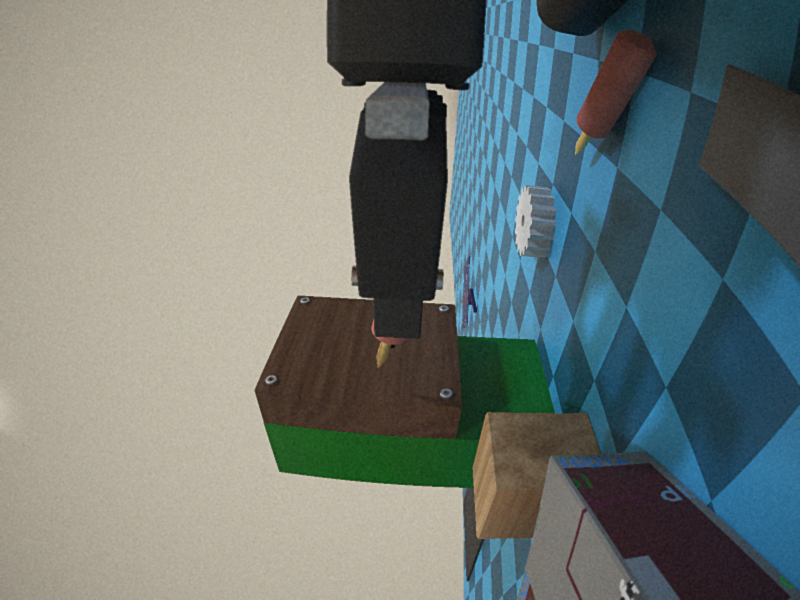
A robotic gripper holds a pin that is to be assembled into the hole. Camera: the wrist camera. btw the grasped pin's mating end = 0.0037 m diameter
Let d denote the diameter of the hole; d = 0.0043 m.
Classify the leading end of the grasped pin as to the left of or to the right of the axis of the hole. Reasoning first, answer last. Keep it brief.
Leading end at (378, 367), hole at (390, 344)
Gap along the axis ≈ 10.3 mm
Pushed straight in, it lands at (378, 387)
Its miss has a component of 12.0 px to the left
Scale that way ≈ 2.53 px/mm
Offset = 12.0 / 2.53 = 4.7 mm
Answer: left
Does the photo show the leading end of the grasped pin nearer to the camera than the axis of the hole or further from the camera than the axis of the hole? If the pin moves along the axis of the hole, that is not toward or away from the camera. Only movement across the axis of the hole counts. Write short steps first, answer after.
Leading end at (378, 367), hole at (390, 344)
Gap along the axis ≈ 10.3 mm
Pushed straight in, it lands at (378, 387)
Its miss has a component of 42.7 px nearer to the camera
Scale that way ≈ 1.71 px/mm
Offset = 42.7 / 1.71 = 25.0 mm
Answer: nearer
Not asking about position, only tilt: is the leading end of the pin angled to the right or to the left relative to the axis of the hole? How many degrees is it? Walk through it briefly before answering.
Leading end at (378, 367)
10 mm back along its center line: (384, 348)
If it were straight, that would be at (378, 346)
The difference has a component of 6.0 px to the right
At about 2.93 px/mm, that's 6.0 / 2.93 = 2.0 mm
Its back end leans asin(2.0 / 10) = 12° that way, so its leading end points to the left
Answer: left, 12°
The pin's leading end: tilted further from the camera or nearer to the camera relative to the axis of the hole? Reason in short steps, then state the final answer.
Leading end at (378, 367)
10 mm back along its center line: (384, 348)
If it were straight, that would be at (378, 346)
The difference has a component of 2.0 px nearer to the camera
At about 1.89 px/mm, that's 2.0 / 1.89 = 1.1 mm
Its back end leans asin(1.1 / 10) = 6° that way, so its leading end points further from the camera
Answer: further
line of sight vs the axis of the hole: 50°
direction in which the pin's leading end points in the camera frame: [-0.23, 0.75, 0.62]
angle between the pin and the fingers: 13°
